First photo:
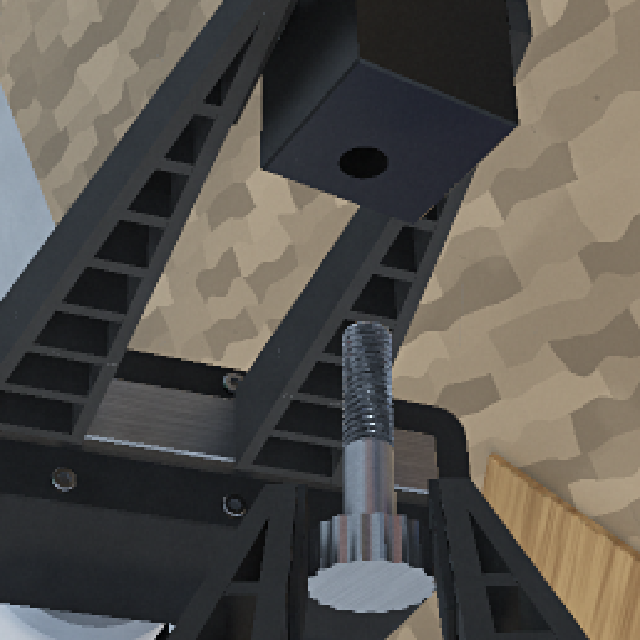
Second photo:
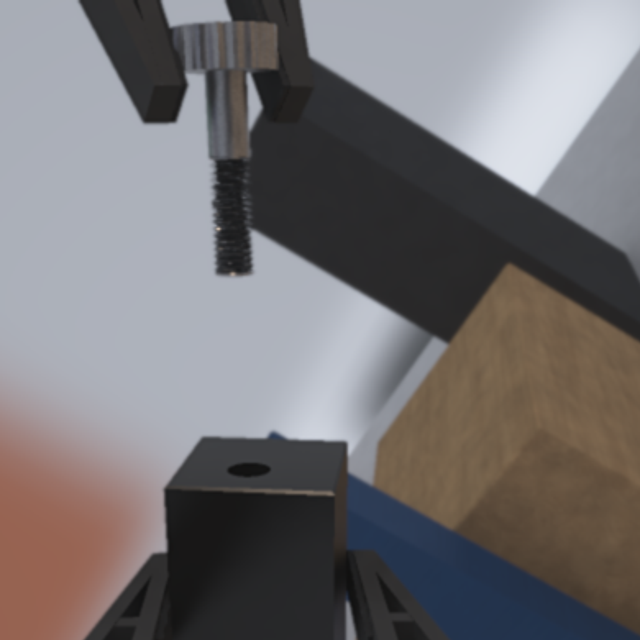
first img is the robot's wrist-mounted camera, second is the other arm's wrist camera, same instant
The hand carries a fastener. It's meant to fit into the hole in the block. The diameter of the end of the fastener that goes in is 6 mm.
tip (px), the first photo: [367, 333]
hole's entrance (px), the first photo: [363, 162]
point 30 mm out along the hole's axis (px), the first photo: [370, 350]
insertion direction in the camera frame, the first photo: [-0.03, -0.83, 0.56]
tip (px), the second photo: [234, 273]
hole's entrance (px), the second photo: [248, 469]
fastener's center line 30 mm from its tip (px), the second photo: [224, 51]
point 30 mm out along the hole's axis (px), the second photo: [244, 271]
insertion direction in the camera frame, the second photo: [0.01, 0.95, 0.30]
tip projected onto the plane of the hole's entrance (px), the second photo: [239, 464]
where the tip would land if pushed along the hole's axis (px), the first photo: [360, 149]
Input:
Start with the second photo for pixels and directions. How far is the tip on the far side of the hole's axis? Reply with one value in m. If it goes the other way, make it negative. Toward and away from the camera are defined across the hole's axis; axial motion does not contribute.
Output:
0.002
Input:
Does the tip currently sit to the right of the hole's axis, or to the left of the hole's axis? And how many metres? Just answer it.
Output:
left, 0.001 m
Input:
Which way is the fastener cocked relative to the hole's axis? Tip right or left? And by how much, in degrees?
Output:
right, 1.1 degrees
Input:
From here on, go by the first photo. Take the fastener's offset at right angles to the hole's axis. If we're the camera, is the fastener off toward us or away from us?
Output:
toward us
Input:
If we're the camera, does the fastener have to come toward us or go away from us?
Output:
away from us
